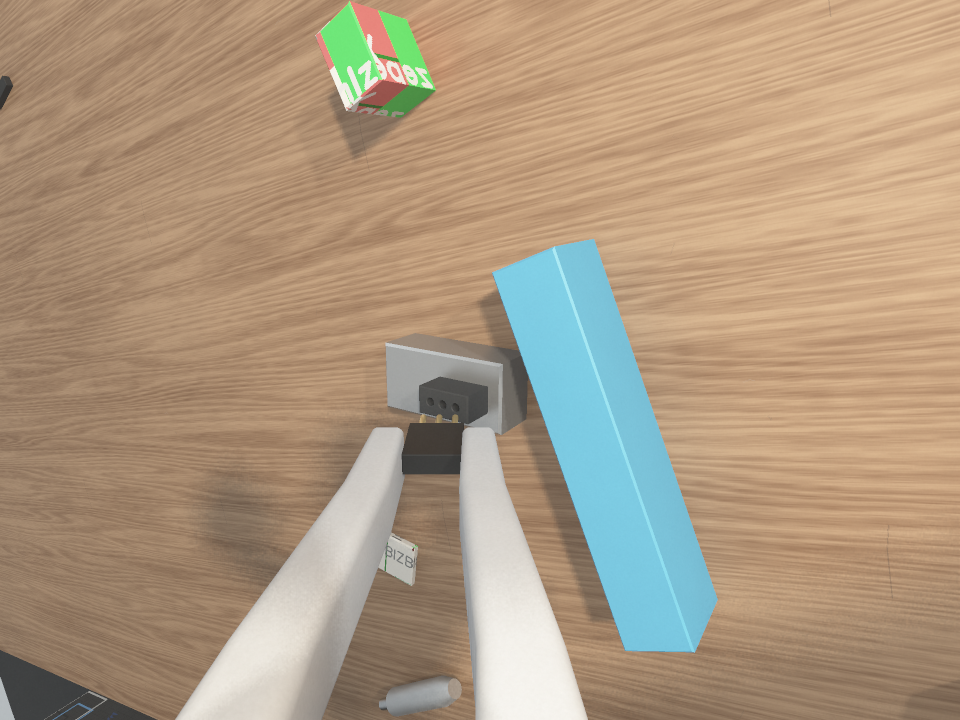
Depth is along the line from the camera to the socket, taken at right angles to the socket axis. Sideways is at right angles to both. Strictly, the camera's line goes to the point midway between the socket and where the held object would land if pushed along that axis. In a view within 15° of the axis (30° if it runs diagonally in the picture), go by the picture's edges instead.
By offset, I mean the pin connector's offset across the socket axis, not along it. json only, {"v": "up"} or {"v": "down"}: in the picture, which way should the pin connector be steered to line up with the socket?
{"v": "up"}
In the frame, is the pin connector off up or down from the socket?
down
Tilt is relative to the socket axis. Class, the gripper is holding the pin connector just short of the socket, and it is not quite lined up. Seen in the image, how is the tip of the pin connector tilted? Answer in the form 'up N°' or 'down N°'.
up 18°
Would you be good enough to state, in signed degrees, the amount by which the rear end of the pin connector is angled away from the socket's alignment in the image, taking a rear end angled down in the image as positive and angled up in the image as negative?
+18°
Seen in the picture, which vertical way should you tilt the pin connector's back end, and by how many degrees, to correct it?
Up, 18°
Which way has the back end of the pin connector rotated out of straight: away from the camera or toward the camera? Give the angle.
Toward the camera, 27°
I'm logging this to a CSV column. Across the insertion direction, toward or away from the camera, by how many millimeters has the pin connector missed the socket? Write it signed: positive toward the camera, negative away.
1.2
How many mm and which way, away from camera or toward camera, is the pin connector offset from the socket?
1.2 mm toward the camera.
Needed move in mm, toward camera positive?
-1.2 mm
